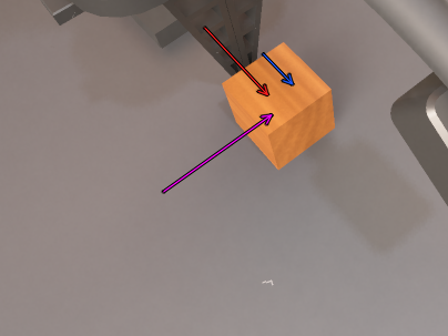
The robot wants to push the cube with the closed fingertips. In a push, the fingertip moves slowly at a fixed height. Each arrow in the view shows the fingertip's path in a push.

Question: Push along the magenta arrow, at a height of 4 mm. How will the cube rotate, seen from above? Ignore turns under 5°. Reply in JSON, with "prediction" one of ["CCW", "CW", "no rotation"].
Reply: {"prediction": "CW"}

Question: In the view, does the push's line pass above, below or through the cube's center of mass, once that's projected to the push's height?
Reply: Above it

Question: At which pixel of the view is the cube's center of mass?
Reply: (281, 106)

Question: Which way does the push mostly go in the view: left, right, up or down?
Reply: right
